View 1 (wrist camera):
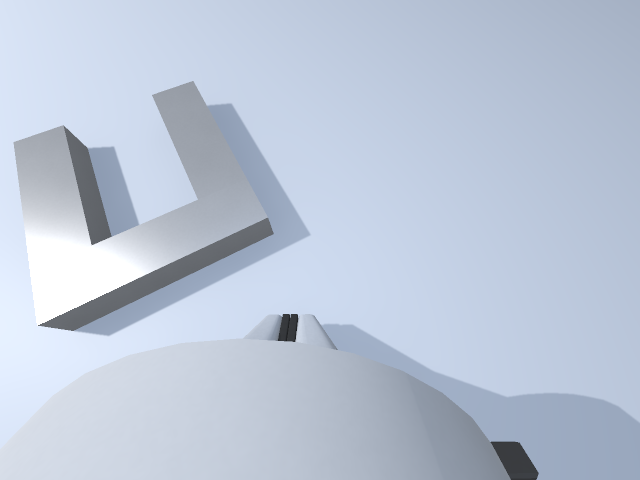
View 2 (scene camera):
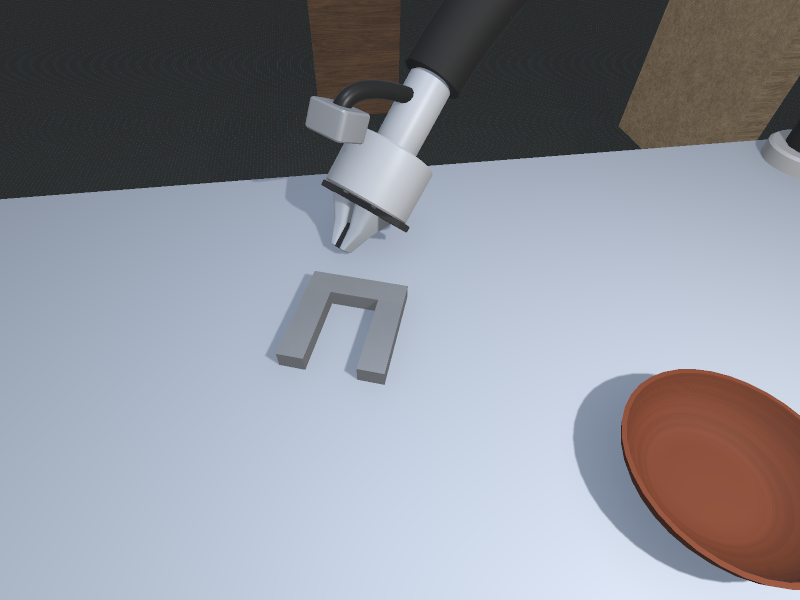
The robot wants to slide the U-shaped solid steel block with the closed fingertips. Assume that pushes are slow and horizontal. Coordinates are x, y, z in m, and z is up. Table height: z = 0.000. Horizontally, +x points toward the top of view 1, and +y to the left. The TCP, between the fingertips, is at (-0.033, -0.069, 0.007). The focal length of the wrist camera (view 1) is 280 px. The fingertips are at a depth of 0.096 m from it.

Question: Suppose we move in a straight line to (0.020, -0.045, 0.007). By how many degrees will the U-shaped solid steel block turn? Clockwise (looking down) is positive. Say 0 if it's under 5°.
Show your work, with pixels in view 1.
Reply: The push goes from (291, 330) to (239, 198).
In view 1, it goes mostly up.
The center of mass is at (145, 198).
The push's line passes right of the center of mass.
Pushing up, right of the center of mass, turns it counterclockwise.
Answer: -17

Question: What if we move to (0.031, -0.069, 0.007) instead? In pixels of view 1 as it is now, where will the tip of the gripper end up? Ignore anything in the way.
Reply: (297, 177)

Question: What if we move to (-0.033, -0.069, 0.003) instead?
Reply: (292, 331)

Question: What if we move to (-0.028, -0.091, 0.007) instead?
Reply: (354, 313)

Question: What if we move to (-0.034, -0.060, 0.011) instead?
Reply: (262, 331)
